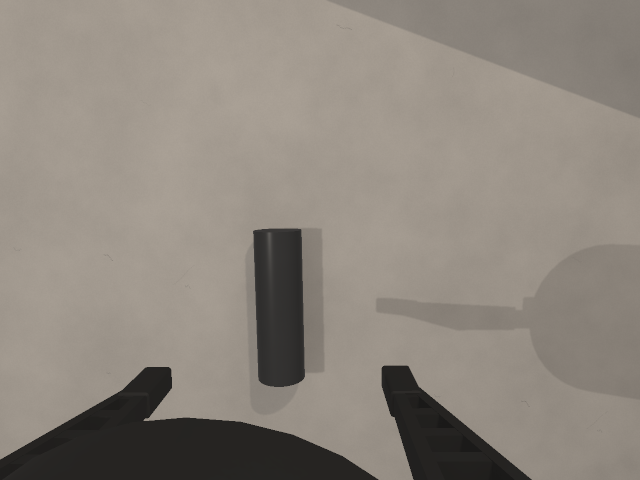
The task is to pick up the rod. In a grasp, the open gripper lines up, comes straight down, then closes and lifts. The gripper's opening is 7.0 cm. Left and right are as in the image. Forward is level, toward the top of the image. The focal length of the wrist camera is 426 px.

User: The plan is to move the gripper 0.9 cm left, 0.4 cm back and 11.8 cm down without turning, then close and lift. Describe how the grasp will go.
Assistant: It's held firmly, and lifts cleanly.
